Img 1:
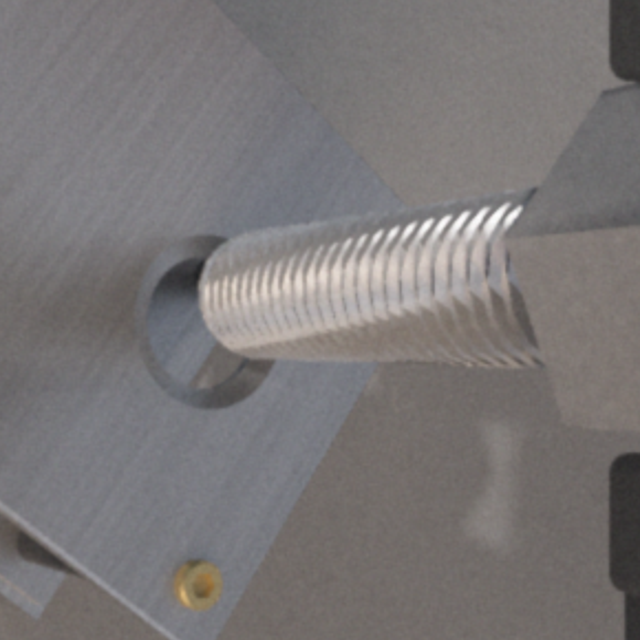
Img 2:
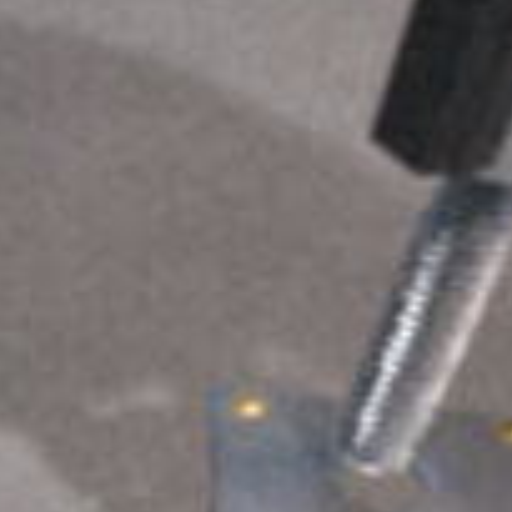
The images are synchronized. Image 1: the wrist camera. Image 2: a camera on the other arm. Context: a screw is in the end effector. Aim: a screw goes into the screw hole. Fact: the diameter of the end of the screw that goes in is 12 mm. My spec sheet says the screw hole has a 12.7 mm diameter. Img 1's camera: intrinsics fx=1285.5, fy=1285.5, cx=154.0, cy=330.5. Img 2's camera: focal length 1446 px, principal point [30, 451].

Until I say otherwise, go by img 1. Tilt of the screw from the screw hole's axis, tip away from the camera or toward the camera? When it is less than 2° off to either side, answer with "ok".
Away
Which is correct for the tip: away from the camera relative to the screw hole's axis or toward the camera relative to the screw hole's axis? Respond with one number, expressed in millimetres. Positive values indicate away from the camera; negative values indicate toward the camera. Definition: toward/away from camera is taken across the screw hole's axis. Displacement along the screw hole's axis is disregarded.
2
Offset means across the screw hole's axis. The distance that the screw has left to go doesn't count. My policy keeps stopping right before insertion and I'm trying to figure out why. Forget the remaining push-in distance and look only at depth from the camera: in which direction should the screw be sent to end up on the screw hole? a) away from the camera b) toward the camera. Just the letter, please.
b
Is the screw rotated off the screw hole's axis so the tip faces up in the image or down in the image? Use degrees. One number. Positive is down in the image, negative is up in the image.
-1.2
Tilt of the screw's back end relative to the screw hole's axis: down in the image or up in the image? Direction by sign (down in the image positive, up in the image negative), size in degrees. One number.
1.2
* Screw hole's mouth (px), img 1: [210, 322]
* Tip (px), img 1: [253, 294]
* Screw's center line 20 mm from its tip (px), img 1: [368, 288]
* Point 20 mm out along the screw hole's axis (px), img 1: [342, 312]
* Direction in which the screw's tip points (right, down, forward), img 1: [-0.38, 0.00, 0.92]
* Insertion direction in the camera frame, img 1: [-0.50, 0.03, 0.86]
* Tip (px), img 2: [368, 448]
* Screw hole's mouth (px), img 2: [384, 473]
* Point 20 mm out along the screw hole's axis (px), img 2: [416, 360]
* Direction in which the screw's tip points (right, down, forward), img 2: [-0.17, 0.73, 0.67]
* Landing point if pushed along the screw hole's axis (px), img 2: [362, 470]
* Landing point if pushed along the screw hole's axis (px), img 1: [229, 297]
